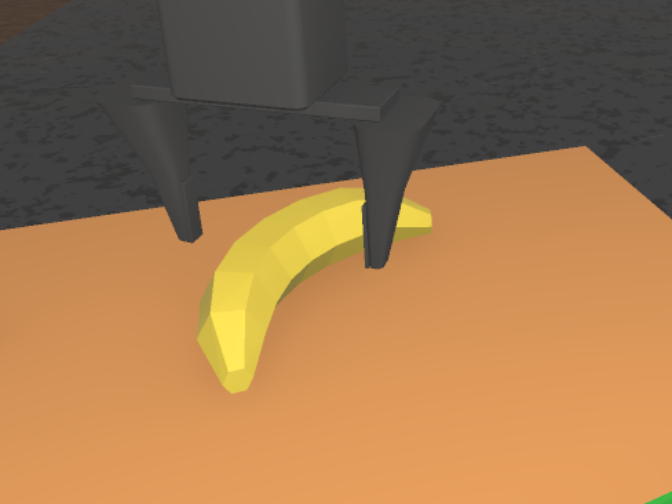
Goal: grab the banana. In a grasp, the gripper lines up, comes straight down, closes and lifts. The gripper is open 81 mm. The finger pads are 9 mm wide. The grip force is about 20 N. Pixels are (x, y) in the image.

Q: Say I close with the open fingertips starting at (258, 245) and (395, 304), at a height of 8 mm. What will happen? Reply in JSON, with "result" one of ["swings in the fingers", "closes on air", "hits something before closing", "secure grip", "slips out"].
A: {"result": "secure grip"}
